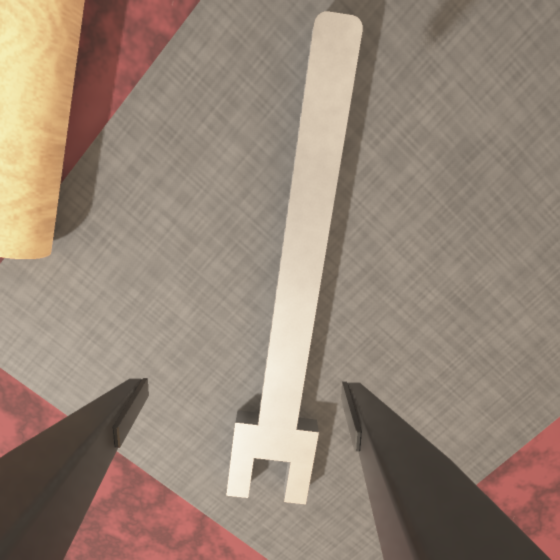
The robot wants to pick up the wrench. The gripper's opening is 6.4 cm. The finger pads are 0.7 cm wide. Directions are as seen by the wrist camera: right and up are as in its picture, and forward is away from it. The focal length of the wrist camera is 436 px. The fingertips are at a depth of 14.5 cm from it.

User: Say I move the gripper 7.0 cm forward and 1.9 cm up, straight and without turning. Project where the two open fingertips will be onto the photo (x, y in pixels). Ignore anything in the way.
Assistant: [191, 312] and [321, 314]

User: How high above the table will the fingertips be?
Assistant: 5.4 cm

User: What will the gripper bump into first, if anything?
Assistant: Nothing
